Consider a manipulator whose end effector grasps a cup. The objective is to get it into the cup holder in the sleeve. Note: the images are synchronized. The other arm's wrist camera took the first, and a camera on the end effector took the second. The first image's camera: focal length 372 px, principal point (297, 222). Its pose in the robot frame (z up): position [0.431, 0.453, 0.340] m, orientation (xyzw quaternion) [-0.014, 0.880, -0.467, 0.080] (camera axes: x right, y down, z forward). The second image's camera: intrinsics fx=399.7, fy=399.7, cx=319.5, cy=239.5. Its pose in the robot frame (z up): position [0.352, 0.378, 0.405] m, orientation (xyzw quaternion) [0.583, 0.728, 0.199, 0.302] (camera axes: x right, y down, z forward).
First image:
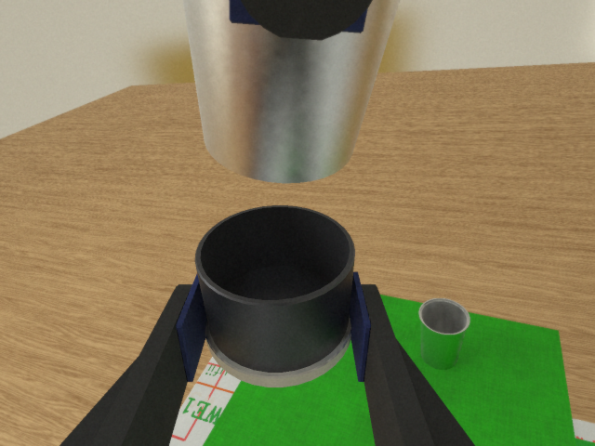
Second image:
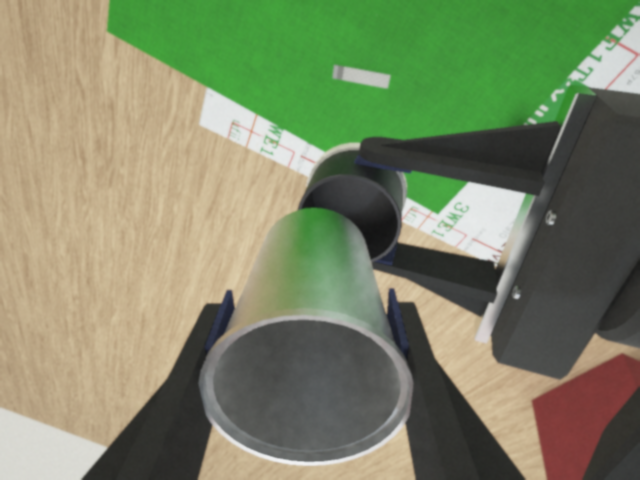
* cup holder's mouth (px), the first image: (275, 246)
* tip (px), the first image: (280, 137)
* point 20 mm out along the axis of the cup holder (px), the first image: (271, 177)
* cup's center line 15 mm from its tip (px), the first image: (284, 75)
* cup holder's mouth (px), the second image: (347, 223)
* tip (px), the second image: (314, 256)
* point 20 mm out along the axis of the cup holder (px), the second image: (340, 252)
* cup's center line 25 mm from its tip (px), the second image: (311, 301)
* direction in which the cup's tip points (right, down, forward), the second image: [0.02, -0.48, 0.88]
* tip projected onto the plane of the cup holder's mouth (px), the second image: (328, 216)
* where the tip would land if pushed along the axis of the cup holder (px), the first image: (283, 228)

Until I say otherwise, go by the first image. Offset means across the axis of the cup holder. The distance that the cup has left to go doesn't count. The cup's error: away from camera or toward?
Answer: Away from the camera.

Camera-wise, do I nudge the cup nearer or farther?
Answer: nearer

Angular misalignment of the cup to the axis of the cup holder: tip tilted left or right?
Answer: left

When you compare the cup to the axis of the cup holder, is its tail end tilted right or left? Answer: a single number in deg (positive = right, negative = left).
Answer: +5.7

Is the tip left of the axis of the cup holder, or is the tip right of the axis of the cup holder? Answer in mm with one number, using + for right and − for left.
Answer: +2

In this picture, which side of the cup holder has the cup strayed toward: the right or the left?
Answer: It has strayed toward the right.

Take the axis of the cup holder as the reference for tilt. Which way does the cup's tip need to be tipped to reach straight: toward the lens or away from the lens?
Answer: Toward the lens, by 9.9°.
